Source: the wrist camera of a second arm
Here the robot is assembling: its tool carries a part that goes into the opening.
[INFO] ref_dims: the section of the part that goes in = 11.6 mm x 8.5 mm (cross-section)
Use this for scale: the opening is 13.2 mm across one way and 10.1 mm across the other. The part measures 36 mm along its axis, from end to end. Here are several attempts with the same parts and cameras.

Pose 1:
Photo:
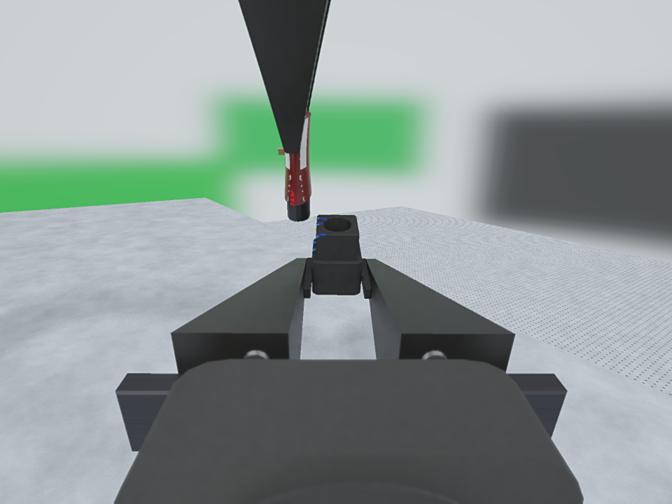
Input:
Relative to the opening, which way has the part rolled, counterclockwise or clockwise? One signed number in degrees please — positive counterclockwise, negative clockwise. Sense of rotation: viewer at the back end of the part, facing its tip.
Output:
0
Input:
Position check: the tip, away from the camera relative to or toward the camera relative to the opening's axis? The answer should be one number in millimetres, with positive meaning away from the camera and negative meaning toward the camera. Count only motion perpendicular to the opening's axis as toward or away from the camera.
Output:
+6.8
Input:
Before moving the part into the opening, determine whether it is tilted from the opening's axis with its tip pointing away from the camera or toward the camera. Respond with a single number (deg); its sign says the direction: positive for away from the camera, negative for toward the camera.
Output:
0
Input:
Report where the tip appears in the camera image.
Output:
(298, 216)
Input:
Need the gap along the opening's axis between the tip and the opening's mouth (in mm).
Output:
0.2 mm

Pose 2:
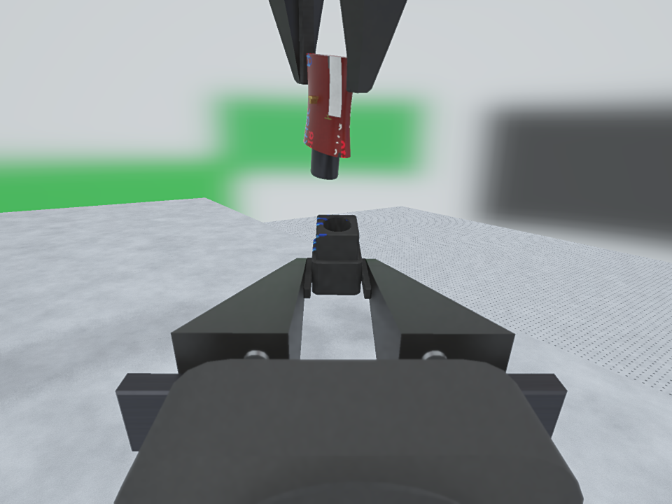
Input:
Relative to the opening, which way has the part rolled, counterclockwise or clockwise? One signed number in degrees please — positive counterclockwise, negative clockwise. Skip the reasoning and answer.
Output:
+30
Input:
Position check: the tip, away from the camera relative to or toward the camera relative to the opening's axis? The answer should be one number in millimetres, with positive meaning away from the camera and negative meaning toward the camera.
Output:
-0.1
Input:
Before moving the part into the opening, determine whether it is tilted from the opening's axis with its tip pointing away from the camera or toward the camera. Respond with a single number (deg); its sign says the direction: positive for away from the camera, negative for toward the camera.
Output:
0
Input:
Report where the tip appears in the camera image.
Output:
(324, 174)
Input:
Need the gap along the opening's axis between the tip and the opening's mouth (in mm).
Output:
17.8 mm

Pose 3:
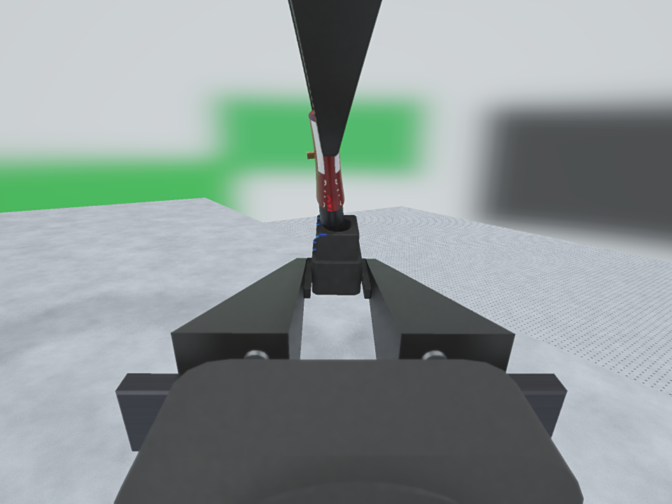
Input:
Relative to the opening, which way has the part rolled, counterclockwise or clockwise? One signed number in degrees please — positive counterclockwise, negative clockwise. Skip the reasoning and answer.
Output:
+4
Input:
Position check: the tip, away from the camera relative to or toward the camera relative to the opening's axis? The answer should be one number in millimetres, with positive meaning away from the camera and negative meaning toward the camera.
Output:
-0.1
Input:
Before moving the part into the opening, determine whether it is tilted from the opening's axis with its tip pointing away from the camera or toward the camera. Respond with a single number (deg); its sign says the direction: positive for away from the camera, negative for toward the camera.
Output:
+2
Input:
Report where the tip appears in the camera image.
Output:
(332, 219)
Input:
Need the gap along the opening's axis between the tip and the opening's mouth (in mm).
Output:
1.5 mm
